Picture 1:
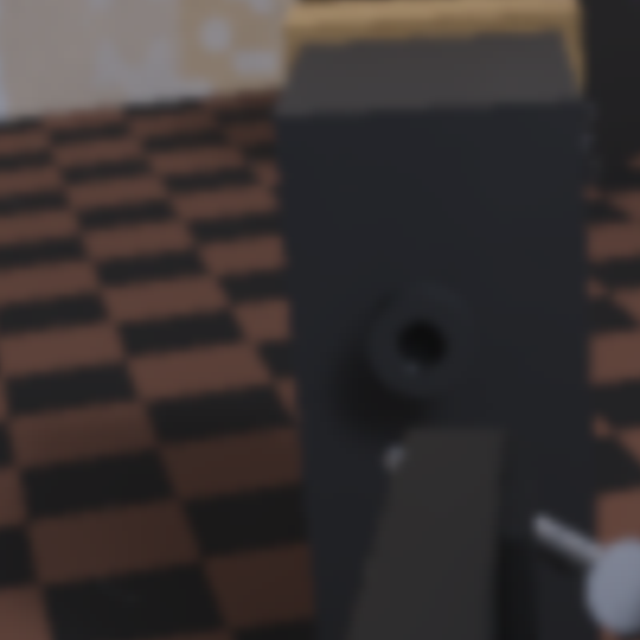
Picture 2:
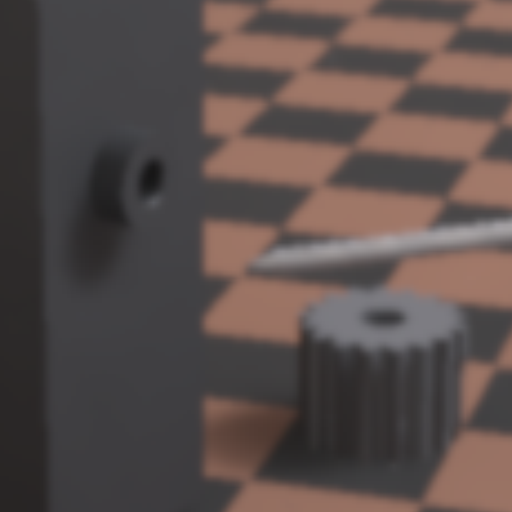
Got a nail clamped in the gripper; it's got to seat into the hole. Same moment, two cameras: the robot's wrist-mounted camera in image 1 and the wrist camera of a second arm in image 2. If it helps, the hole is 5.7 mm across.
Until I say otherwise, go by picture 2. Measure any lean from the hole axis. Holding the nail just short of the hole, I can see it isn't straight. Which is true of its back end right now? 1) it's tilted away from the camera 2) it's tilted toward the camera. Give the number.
1
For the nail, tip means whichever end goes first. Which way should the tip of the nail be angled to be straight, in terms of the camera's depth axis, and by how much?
Away from the camera, 9°
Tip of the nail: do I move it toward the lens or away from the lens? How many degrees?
Away from the lens, 9°
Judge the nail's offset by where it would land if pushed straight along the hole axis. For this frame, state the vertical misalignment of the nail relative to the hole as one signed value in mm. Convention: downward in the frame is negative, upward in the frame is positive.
-7.5 mm
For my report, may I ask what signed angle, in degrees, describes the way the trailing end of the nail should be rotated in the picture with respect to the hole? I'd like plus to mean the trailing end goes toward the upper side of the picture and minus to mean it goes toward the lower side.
-18°
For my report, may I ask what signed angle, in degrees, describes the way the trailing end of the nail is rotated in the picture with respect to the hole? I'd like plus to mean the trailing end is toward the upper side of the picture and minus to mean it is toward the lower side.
+18°
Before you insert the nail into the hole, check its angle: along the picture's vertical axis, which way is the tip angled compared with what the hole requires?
Down
